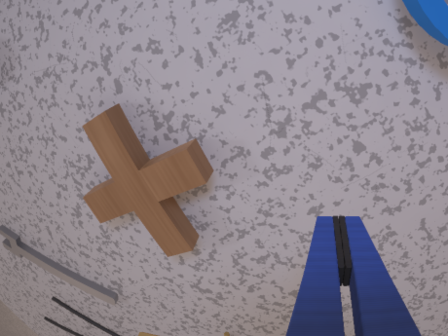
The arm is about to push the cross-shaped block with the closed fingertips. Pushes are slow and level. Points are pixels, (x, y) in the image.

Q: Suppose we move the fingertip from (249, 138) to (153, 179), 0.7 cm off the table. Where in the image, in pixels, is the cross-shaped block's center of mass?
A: (141, 185)

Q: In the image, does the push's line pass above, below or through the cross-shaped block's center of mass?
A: Through it

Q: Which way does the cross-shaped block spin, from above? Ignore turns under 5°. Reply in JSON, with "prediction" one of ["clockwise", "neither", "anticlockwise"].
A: {"prediction": "neither"}
